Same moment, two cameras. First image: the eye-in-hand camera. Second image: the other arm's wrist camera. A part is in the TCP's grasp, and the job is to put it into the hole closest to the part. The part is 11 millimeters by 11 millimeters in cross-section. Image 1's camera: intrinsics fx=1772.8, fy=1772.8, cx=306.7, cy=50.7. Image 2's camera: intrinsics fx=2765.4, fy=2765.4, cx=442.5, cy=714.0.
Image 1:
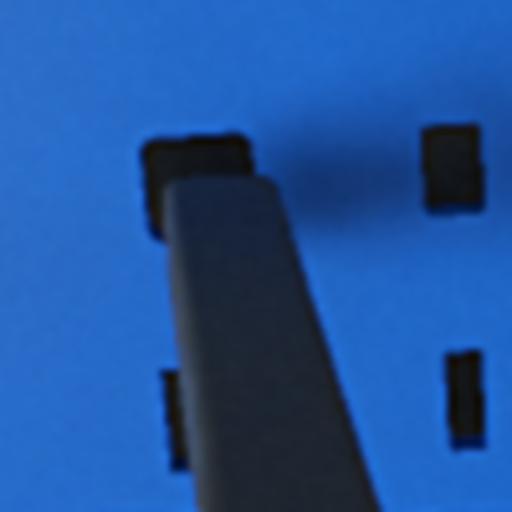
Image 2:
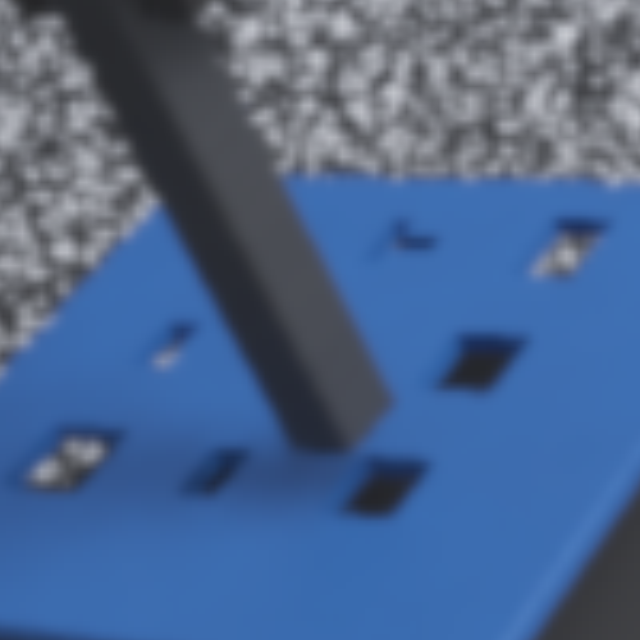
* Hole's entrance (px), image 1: (199, 188)
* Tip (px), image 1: (221, 229)
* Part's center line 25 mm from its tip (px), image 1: (245, 337)
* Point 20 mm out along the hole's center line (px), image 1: (186, 265)
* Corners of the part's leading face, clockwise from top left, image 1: (163, 177), (278, 172), (278, 279), (166, 284)
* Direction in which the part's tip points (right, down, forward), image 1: [-0.12, -0.26, 0.96]
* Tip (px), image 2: (344, 427)
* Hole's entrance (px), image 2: (375, 486)
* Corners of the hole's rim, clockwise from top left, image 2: (360, 454), (436, 460), (391, 520), (314, 512)
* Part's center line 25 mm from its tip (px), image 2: (255, 257)
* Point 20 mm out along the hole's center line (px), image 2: (322, 355)
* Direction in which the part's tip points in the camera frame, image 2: [0.40, 0.74, 0.54]
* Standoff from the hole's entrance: 7.9 mm
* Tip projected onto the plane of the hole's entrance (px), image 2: (365, 477)
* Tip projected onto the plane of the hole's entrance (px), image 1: (225, 200)
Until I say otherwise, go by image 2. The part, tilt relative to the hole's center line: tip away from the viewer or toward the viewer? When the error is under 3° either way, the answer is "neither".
Toward
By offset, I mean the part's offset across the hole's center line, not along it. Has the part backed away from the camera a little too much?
Yes
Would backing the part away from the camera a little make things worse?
Yes
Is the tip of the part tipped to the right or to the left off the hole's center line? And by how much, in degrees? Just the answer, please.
5° right
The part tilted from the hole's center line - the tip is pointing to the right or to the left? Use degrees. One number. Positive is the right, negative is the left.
5
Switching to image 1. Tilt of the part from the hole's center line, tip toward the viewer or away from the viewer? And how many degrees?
1° away
